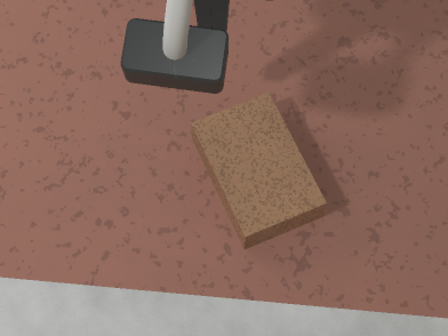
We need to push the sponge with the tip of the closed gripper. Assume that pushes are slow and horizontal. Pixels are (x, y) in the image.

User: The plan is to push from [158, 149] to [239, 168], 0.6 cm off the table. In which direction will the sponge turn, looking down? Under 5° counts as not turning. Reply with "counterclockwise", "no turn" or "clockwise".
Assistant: clockwise
